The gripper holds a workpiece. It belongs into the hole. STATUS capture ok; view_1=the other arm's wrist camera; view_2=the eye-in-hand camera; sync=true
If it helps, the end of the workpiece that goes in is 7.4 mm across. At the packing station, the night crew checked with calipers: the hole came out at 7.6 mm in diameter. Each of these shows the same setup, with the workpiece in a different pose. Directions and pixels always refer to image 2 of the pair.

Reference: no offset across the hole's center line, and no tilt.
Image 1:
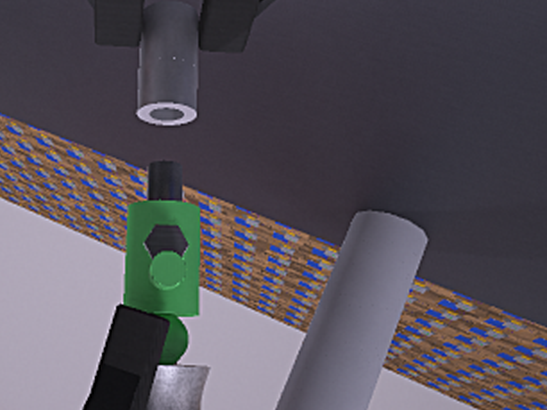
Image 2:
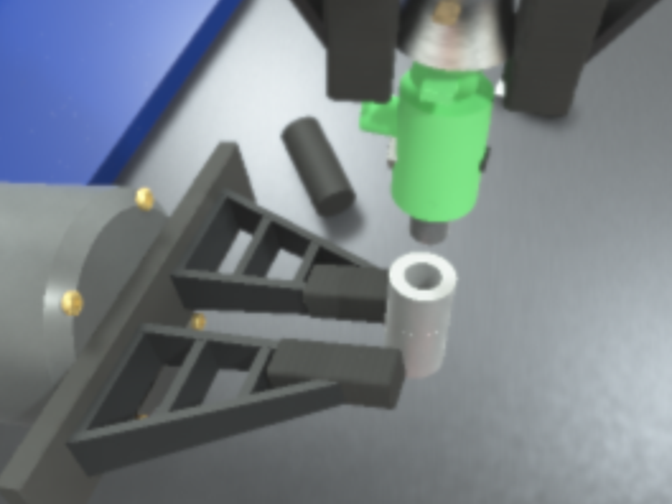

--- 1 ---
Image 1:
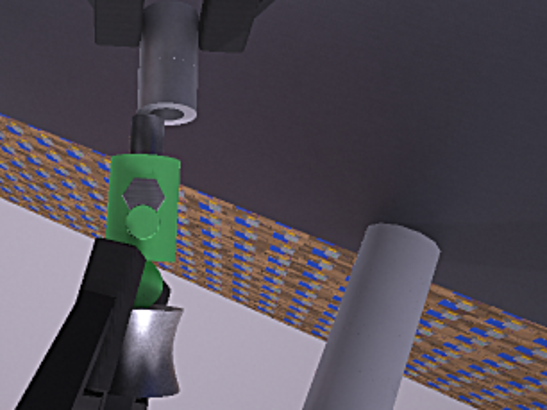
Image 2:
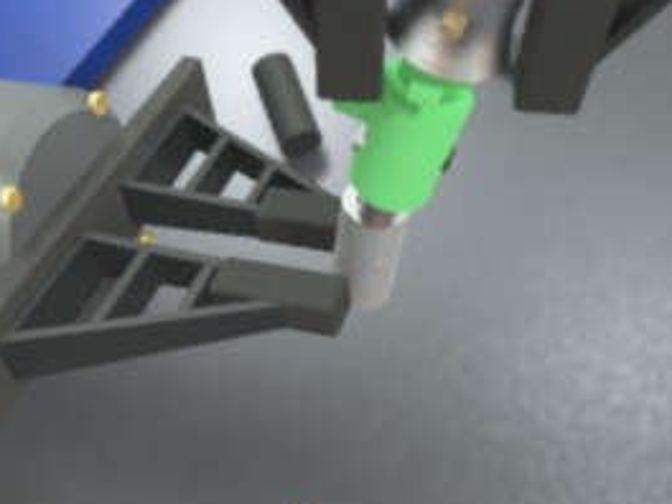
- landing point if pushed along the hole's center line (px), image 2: [375, 217]
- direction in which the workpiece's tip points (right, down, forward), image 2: [-0.25, 0.57, 0.78]

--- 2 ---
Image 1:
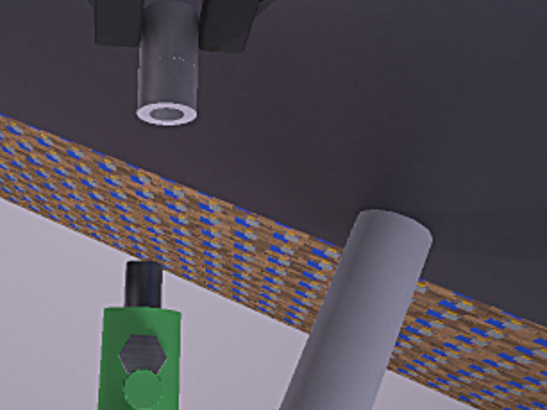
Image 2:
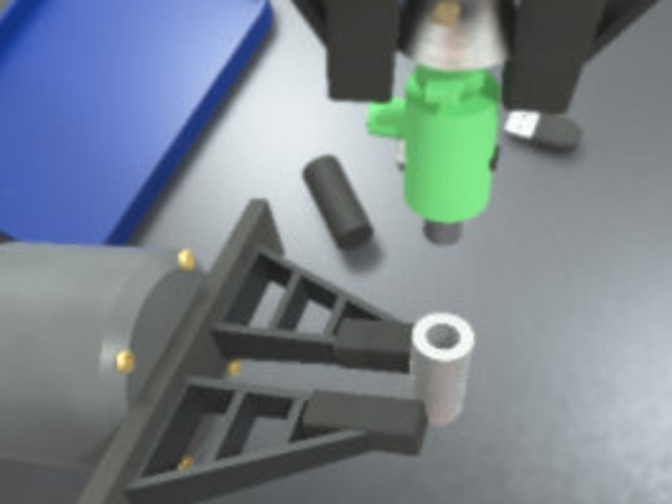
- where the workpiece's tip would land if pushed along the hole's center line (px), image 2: [429, 347]
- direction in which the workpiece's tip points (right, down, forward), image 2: [0.02, 0.67, 0.74]

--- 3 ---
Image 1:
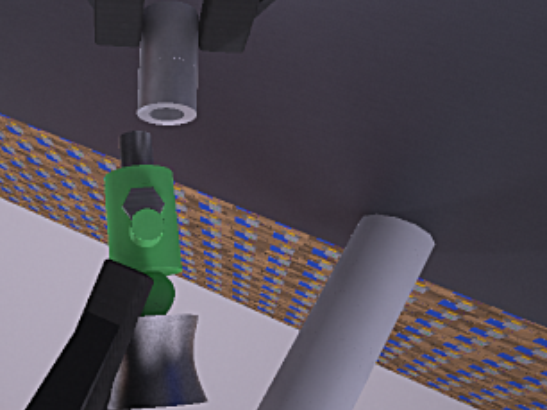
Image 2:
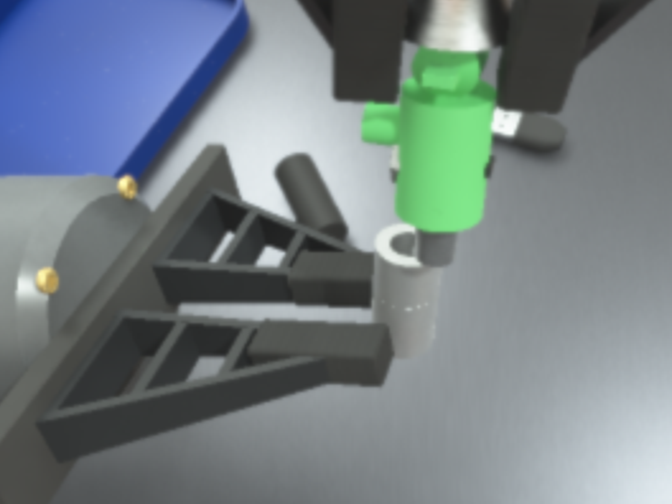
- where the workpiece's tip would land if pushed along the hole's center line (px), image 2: [432, 271]
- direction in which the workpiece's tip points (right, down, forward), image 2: [-0.03, 0.82, 0.57]
